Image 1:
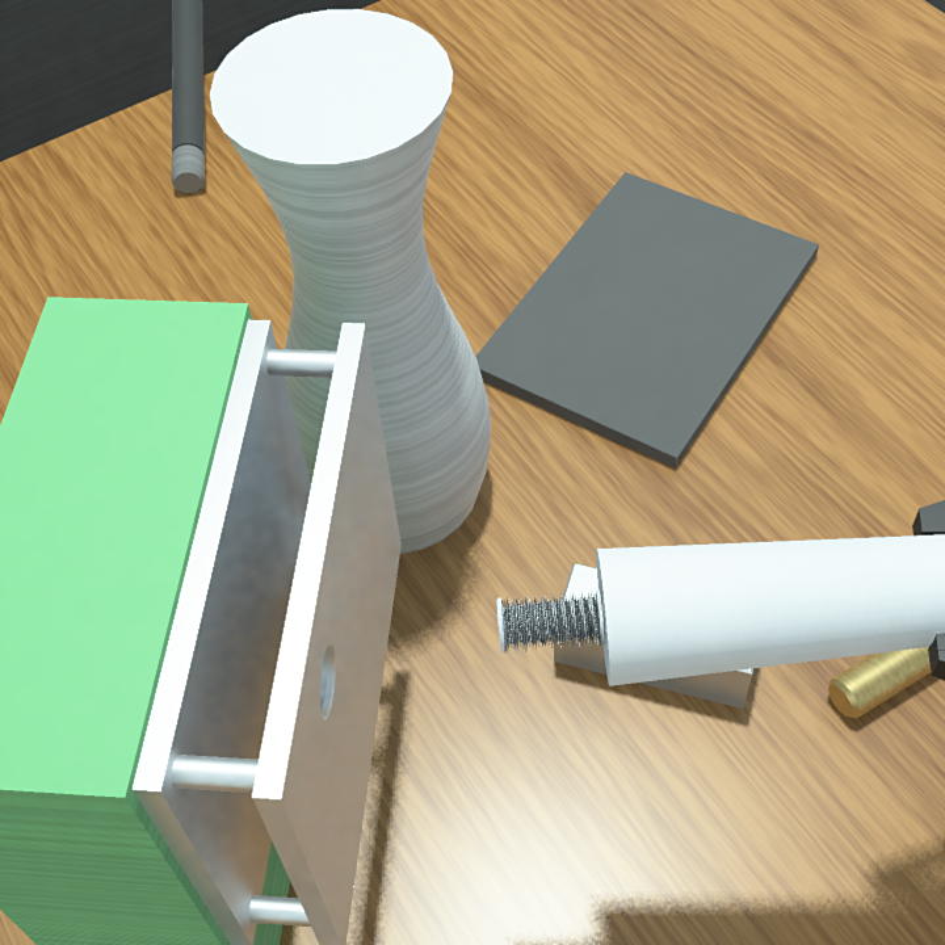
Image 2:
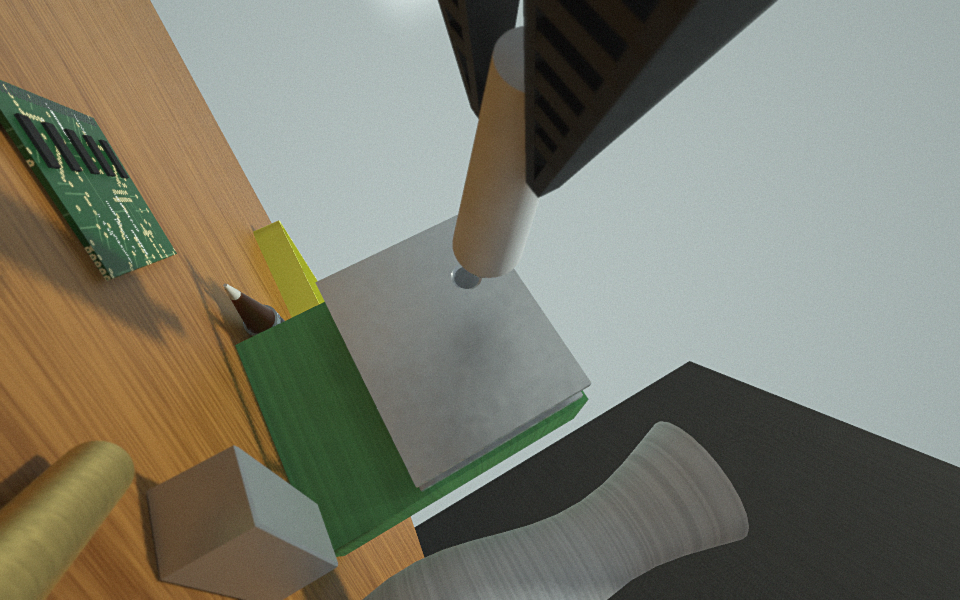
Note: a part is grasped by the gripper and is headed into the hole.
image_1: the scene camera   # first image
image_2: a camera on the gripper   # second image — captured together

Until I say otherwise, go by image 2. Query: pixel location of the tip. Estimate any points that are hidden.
(482, 266)
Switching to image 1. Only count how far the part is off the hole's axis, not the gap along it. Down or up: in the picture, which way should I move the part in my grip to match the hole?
down
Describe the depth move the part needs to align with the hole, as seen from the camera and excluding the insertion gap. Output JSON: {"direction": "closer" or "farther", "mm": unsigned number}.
{"direction": "closer", "mm": 5}
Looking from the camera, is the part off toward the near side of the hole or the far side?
Far side
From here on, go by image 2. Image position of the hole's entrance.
(466, 276)
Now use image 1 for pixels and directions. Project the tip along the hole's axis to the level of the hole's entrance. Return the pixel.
(337, 617)
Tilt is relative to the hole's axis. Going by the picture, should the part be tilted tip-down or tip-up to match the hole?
tip-up
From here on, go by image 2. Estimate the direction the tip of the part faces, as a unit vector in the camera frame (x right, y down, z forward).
[-0.10, 0.33, 0.94]
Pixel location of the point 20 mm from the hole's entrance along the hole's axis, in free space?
(465, 252)
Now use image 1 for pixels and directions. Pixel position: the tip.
(499, 625)
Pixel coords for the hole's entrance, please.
(327, 681)
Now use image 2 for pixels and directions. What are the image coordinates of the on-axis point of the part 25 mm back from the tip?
(490, 235)
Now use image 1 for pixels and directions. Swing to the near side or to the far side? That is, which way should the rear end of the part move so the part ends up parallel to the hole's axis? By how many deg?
1.2 degrees to the near side
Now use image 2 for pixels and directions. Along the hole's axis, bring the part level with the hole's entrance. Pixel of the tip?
(481, 298)
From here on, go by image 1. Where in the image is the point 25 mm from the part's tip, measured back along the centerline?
(644, 613)
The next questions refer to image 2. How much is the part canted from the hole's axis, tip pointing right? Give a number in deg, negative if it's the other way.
-5.7
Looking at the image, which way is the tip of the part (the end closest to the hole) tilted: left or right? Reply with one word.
left
